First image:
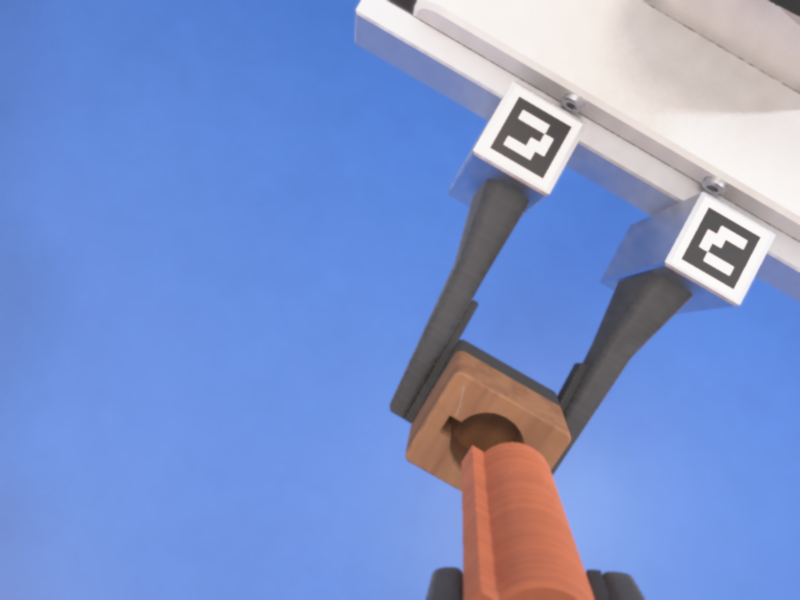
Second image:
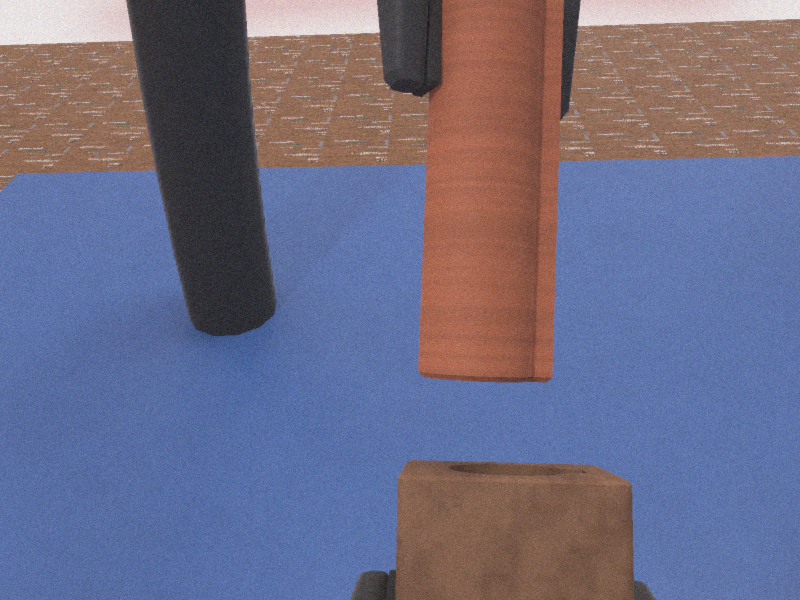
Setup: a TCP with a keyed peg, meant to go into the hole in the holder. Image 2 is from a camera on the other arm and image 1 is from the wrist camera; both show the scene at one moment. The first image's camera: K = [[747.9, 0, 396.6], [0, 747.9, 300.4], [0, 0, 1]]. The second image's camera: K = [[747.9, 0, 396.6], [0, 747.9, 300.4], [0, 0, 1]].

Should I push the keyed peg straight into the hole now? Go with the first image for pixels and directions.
Not yet. Swing the keyed peg's tail end 4 degrees away from the camera, pivoting on its tip. Move the keyed peg 3.9 mm left and 1.5 mm toward the camera. Then guide it straight in.
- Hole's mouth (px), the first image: [486, 448]
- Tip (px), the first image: [511, 479]
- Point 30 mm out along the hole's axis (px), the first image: [491, 528]
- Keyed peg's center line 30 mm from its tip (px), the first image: [527, 561]
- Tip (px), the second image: [474, 378]
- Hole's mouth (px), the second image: [506, 469]
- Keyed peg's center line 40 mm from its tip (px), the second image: [486, 55]
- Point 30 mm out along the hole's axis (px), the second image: [507, 225]
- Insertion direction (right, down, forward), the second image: [-0.02, 0.99, -0.13]
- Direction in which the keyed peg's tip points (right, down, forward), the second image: [-0.04, 1.00, -0.05]
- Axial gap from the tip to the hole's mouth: 10.8 mm
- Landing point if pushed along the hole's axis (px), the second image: [473, 469]
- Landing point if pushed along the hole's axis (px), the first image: [508, 453]
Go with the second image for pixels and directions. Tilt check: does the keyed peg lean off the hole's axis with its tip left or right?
Left
